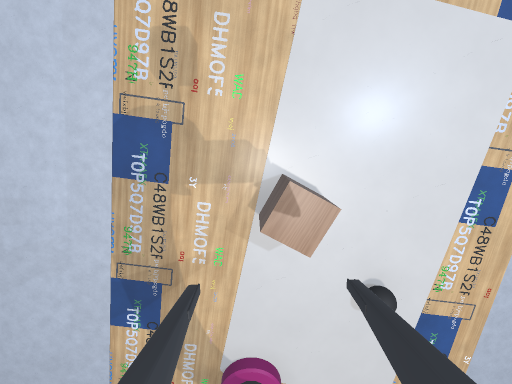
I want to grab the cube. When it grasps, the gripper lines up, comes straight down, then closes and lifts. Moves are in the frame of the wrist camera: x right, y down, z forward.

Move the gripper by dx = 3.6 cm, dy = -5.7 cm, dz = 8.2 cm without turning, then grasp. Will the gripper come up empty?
Yes

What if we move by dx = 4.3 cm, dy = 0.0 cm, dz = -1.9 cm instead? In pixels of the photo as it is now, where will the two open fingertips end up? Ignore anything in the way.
(270, 302) and (438, 296)

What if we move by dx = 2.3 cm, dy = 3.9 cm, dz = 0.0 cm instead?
(235, 348) and (382, 343)
